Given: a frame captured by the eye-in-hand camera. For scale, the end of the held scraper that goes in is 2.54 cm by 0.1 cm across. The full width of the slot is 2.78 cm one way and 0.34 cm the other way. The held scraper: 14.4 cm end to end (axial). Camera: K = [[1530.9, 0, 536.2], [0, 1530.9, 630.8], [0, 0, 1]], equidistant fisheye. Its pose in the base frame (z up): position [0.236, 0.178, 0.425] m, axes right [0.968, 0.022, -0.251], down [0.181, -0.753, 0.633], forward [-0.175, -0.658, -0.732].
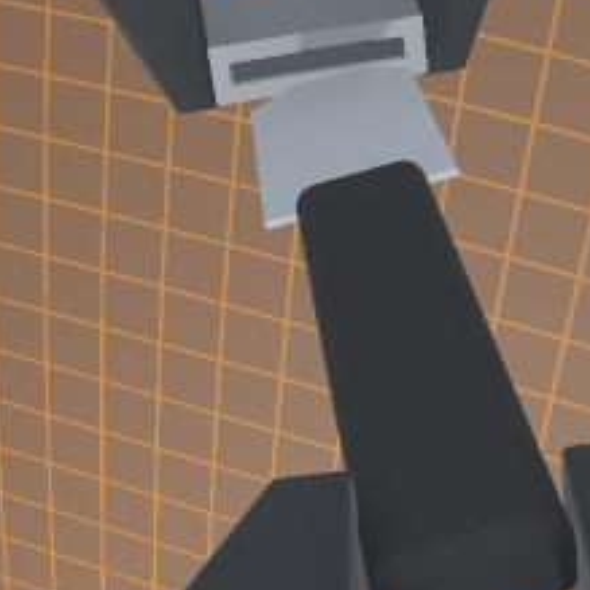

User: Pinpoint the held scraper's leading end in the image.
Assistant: [326, 78]

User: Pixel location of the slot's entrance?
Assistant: [318, 59]

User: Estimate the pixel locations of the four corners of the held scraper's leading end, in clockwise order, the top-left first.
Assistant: [290, 86], [361, 67], [361, 70], [291, 89]

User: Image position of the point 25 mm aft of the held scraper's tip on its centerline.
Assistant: [340, 124]

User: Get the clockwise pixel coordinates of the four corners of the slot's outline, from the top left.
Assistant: [231, 64], [403, 37], [405, 56], [234, 83]

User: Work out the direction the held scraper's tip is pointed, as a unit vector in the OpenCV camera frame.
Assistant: [-0.20, -0.59, 0.78]

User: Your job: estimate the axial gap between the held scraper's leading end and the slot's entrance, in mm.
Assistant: 1.3

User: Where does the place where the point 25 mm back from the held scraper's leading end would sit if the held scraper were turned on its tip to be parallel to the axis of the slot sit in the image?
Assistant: [342, 135]

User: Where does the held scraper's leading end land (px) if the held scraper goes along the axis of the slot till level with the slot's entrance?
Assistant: [325, 75]

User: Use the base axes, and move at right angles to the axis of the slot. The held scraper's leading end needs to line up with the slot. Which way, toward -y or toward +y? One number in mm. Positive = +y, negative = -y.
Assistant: 2.9

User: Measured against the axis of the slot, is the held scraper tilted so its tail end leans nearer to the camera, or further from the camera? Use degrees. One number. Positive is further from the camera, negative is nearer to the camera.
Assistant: -4

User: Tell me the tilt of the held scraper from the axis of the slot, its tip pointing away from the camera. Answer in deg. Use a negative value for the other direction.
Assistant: 4

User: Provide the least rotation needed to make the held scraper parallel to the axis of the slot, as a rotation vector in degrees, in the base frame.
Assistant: [4, 1, -2]

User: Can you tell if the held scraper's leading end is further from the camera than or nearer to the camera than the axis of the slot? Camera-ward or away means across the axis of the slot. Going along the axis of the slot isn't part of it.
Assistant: further

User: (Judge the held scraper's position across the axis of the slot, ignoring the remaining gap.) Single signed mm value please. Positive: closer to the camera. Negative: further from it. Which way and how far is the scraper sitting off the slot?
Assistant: -3.0

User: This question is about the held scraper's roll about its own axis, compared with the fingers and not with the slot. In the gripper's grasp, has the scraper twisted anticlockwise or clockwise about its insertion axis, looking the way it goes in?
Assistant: Anticlockwise

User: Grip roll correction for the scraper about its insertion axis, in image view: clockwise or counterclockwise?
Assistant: clockwise

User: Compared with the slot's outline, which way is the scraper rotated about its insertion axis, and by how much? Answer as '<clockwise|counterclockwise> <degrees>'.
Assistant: counterclockwise 7

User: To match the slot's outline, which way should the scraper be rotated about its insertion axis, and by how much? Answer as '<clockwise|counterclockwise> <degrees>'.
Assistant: clockwise 7

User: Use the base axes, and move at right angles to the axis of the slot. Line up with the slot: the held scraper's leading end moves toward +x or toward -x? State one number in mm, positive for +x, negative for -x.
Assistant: -0.9

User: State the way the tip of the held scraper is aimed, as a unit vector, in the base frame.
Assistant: [-0.44, -0.07, -0.90]
